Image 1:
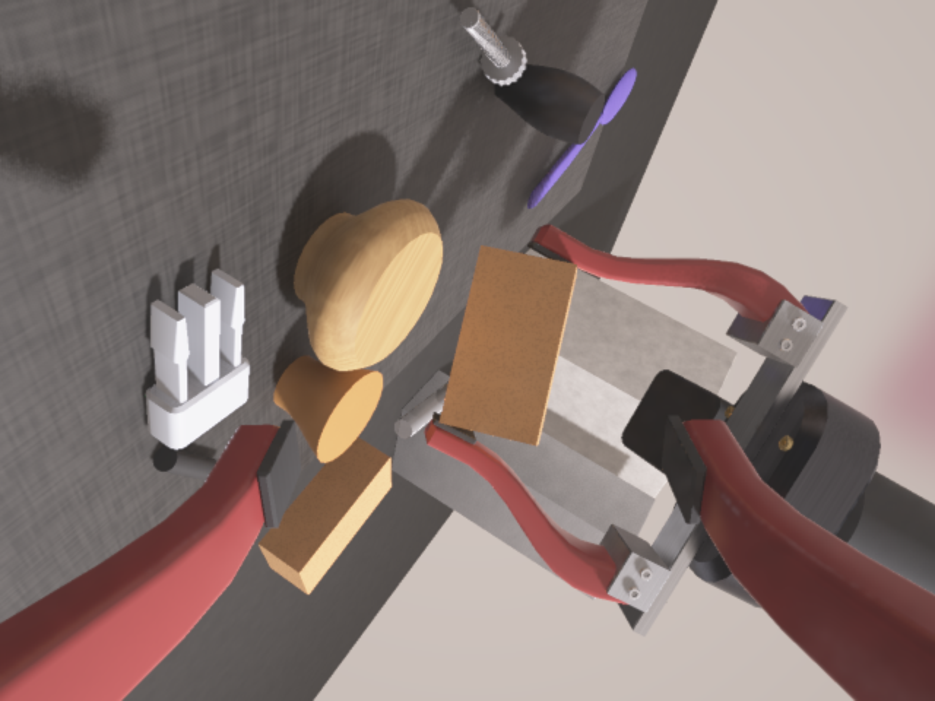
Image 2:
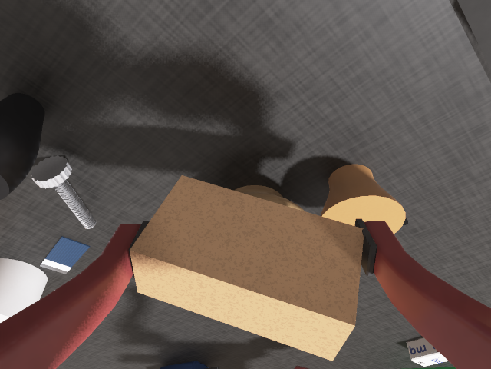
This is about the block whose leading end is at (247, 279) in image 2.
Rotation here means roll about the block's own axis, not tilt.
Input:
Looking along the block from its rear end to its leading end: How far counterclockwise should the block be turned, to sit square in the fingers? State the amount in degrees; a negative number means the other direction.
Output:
17.4
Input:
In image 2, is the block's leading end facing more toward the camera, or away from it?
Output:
away
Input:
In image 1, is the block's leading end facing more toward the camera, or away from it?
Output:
toward
